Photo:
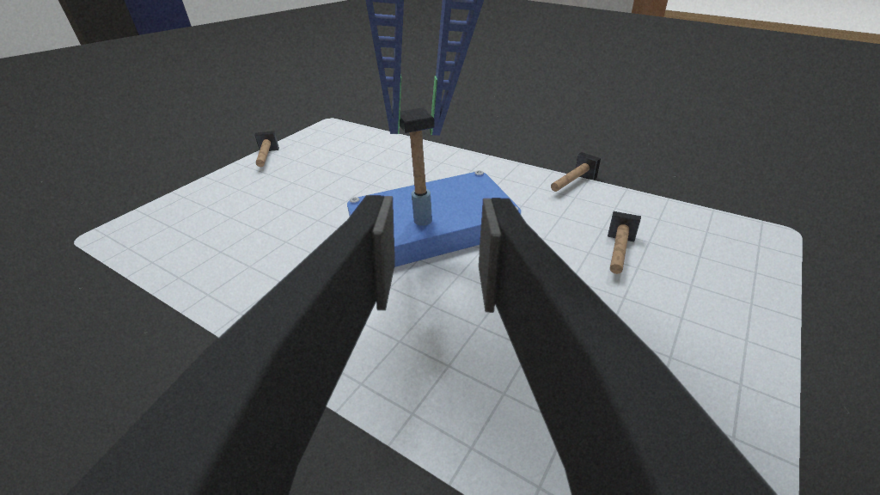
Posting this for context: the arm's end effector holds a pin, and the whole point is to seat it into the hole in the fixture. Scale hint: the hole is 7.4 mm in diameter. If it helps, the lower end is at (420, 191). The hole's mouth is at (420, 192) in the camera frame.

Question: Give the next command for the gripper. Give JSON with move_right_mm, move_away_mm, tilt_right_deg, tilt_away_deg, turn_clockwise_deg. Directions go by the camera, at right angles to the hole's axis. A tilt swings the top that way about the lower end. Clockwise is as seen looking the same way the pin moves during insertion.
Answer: {"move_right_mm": 0.1, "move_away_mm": 0.0, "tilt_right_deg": 0, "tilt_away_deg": 0, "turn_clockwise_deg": 0}
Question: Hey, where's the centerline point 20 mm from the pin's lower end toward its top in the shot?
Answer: (418, 158)
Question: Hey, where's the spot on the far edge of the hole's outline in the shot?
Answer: (420, 189)
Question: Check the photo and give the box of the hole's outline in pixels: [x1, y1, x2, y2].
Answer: [414, 189, 427, 195]
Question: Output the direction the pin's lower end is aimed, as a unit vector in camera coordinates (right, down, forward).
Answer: [0.04, 0.79, 0.61]
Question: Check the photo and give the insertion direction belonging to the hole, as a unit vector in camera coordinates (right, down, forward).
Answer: [0.04, 0.79, 0.61]
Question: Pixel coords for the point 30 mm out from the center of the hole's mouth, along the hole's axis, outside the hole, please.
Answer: (416, 143)
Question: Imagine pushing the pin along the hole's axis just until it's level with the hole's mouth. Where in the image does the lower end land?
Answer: (420, 192)
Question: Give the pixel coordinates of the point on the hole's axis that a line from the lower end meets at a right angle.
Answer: (420, 191)
